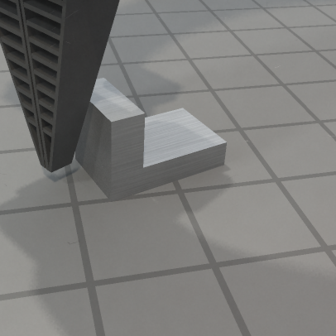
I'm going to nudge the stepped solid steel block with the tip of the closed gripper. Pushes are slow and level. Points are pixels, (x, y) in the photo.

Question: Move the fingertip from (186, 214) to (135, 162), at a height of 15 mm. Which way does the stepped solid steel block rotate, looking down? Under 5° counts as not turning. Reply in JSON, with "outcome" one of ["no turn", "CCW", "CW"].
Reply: {"outcome": "CW"}
